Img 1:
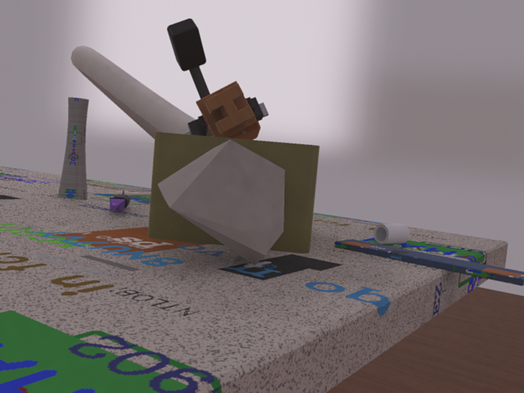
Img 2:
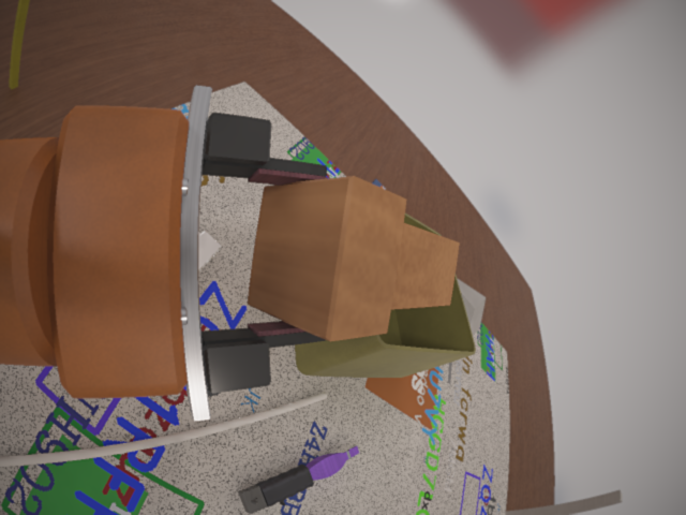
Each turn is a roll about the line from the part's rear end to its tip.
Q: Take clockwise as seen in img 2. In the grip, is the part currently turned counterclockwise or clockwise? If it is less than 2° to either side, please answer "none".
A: clockwise
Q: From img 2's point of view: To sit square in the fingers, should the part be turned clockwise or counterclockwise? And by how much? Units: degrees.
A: counterclockwise, 6°
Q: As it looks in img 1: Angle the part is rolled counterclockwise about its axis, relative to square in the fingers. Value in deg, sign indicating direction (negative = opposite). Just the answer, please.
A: 6
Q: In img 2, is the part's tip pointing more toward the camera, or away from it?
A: away
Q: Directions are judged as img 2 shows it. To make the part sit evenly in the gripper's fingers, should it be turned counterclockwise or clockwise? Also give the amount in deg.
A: counterclockwise, 6°
